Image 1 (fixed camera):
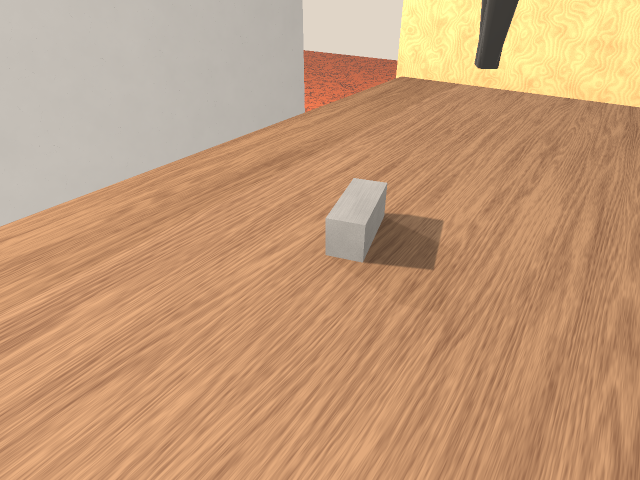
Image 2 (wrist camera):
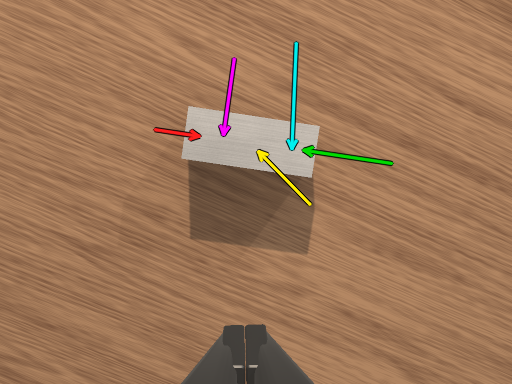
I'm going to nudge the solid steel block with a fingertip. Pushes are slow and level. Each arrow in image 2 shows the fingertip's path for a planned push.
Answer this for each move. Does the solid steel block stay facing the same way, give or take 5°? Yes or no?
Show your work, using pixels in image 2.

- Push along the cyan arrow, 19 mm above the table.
Center of mass: (250, 143)
Path: (296, 43) to (291, 148)
Looking along the push, its line passes 24 mm left of the center of mass.
Pushing on the left turns it clockwise.
Answer: No
